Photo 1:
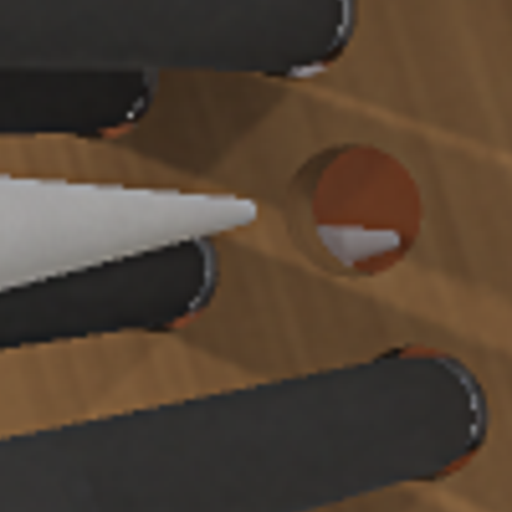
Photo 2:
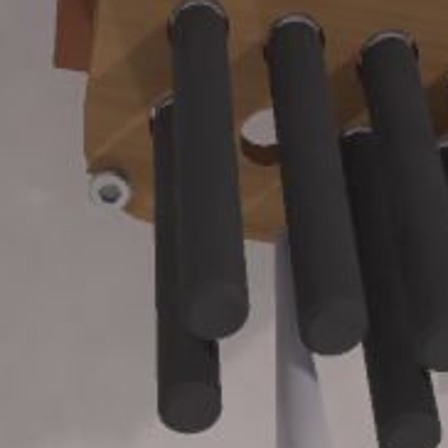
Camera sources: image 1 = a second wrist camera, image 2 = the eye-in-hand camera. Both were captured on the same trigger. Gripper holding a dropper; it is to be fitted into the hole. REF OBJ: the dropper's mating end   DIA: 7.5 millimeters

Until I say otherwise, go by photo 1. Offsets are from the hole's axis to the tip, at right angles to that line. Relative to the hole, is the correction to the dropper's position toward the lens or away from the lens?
Away from the lens
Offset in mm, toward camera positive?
0.8 mm
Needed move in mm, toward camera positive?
-0.8 mm
